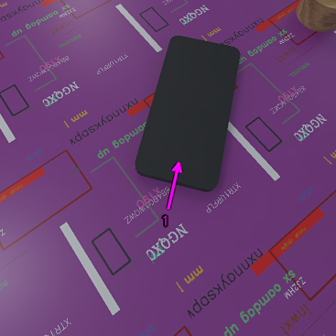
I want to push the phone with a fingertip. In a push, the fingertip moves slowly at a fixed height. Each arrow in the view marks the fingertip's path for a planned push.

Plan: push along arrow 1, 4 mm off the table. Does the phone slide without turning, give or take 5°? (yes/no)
yes
